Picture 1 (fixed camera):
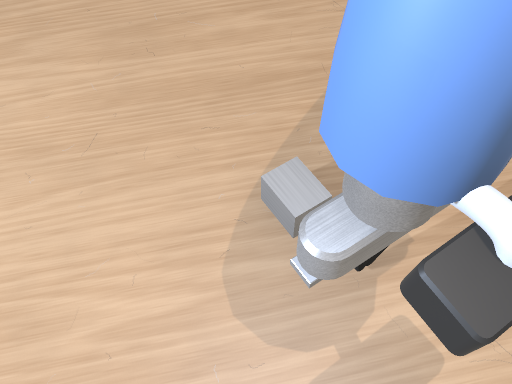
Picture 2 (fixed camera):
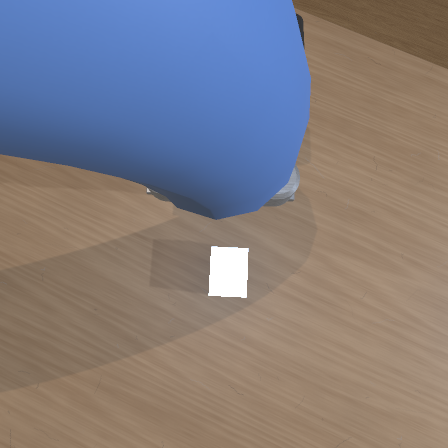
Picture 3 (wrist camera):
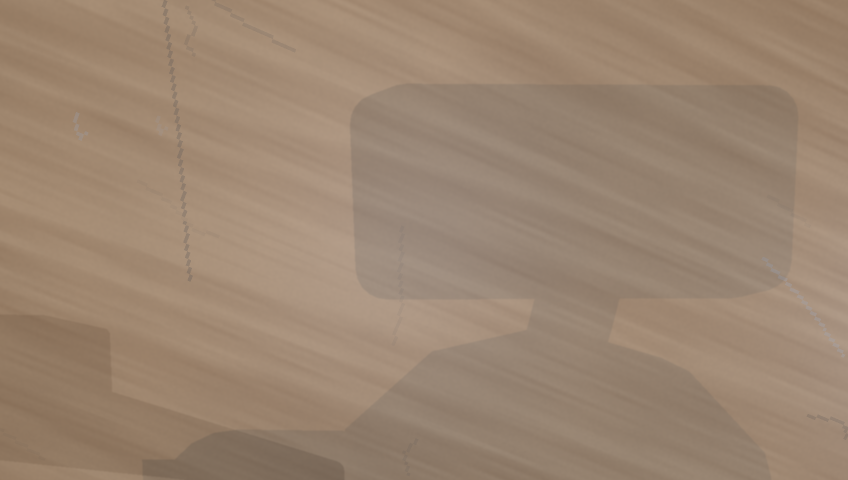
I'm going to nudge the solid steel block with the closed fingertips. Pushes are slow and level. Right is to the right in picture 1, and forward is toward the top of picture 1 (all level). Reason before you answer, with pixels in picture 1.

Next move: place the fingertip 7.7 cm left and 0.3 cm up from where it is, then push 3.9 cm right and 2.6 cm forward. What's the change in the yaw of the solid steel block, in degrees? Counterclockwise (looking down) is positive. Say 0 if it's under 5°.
Center of mass: [294, 197]
Path: [237, 263] to [300, 225]
Looking along the push, its line passes 1.6 cm right of the center of mass.
Pushing on the right turns it counterclockwise.
Answer: 37
